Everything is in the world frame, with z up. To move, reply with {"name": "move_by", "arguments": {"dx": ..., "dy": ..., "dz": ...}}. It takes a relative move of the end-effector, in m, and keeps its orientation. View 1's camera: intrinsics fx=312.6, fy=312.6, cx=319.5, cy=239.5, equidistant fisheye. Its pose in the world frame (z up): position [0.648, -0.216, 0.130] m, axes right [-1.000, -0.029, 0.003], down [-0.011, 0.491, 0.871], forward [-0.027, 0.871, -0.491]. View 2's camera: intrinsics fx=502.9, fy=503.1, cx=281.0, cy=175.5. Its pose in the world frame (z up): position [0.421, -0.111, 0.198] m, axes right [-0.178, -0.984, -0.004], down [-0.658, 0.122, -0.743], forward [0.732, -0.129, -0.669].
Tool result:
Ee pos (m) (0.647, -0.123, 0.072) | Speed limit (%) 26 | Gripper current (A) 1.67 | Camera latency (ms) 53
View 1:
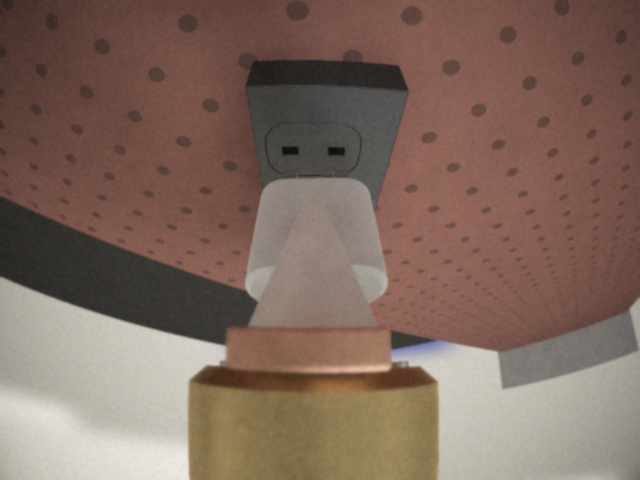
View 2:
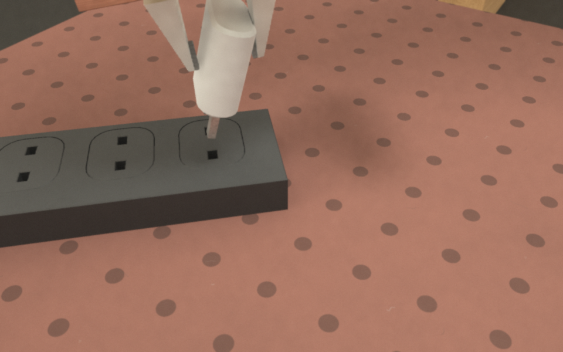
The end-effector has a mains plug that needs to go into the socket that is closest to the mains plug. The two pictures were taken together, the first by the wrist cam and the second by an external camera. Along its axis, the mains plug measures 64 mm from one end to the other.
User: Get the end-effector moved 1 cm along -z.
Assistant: {"name": "move_by", "arguments": {"dx": 0.000, "dy": 0.000, "dz": -0.010}}

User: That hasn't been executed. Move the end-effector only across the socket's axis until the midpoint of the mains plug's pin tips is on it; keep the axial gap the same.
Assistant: {"name": "move_by", "arguments": {"dx": 0.001, "dy": 0.000, "dz": 0.000}}

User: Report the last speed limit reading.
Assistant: 26%
